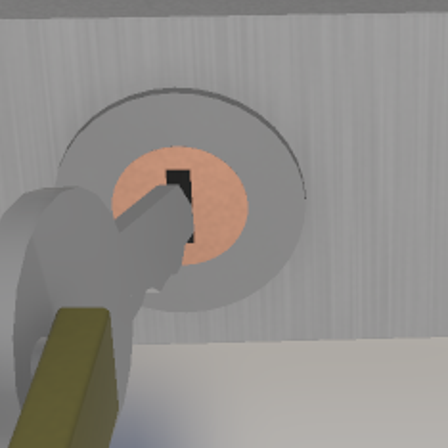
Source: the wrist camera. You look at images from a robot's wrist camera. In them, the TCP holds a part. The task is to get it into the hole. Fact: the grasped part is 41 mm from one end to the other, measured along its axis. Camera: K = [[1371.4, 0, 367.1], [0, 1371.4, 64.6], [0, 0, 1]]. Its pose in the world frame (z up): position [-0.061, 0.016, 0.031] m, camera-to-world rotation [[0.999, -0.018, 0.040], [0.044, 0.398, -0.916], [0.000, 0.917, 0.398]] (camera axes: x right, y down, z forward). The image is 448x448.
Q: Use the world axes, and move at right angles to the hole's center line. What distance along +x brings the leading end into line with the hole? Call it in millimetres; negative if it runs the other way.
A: -1.4

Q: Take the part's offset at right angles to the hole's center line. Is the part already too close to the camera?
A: Yes

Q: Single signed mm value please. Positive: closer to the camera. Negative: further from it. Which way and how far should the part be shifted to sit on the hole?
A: -5.0

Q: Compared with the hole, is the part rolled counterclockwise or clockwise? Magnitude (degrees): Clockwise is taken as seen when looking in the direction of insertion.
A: Counterclockwise, 6.2°

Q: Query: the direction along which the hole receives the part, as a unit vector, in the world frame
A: [0.00, -1.00, 0.00]

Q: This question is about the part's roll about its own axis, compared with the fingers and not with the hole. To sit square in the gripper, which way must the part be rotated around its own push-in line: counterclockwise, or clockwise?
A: It must be rotated clockwise, by 5.2 degrees.

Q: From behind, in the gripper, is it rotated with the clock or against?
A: against

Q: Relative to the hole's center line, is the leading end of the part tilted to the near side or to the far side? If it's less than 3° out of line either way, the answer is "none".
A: Far side

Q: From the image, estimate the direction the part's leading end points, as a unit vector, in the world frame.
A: [0.24, -0.95, 0.21]

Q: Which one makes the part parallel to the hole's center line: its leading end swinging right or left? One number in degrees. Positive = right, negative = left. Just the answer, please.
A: -15.8

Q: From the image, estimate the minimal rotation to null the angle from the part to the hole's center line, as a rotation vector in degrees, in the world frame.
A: [12, 0, -14]

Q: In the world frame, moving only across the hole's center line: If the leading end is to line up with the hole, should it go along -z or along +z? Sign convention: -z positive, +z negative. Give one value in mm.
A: -4.8

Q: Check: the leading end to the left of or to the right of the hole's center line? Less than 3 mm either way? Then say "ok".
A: ok

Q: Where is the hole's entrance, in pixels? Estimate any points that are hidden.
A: (180, 206)

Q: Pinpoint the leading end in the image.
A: (182, 218)

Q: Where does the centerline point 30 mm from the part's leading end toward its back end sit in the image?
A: (59, 331)

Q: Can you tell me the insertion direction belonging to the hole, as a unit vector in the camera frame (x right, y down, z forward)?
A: [-0.04, -0.40, 0.92]

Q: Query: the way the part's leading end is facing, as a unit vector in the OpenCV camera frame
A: [0.19, -0.19, 0.96]

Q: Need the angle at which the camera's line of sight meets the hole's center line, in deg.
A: 29.7°

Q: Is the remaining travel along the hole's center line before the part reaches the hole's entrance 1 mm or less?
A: No

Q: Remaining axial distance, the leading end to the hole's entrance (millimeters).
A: 11.0 mm

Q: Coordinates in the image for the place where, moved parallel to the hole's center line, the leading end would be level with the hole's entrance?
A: (191, 167)
